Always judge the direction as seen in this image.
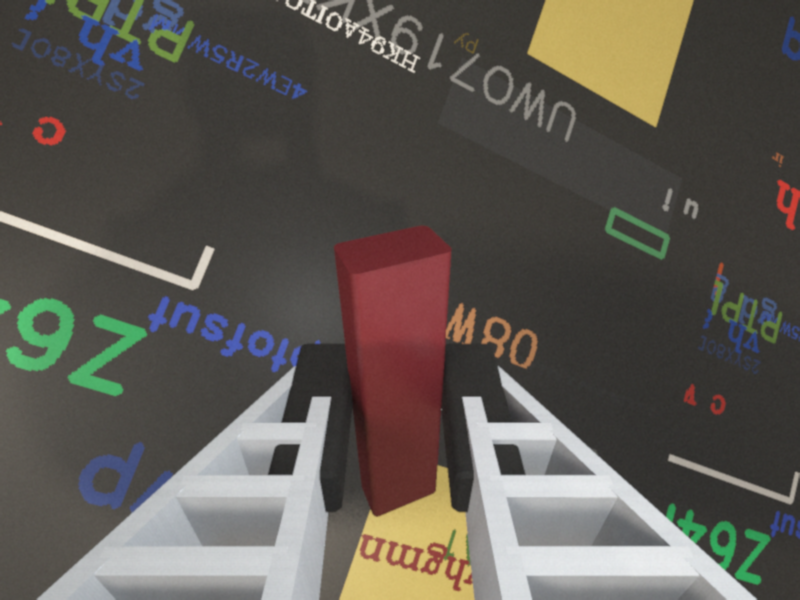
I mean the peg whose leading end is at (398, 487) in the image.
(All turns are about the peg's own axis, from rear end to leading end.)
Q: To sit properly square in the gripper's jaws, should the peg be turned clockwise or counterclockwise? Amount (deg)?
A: Clockwise, 23 degrees
